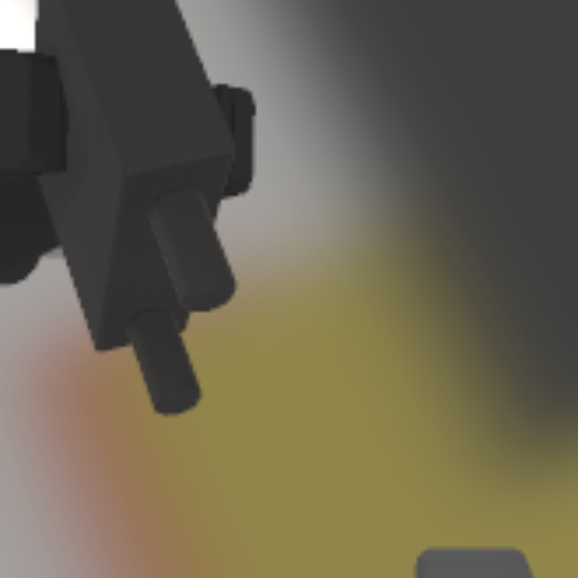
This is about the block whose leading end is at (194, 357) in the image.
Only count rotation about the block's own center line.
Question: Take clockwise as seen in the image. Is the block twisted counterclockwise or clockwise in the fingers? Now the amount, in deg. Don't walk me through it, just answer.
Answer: 30 deg counterclockwise
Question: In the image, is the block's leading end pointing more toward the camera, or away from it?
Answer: Toward
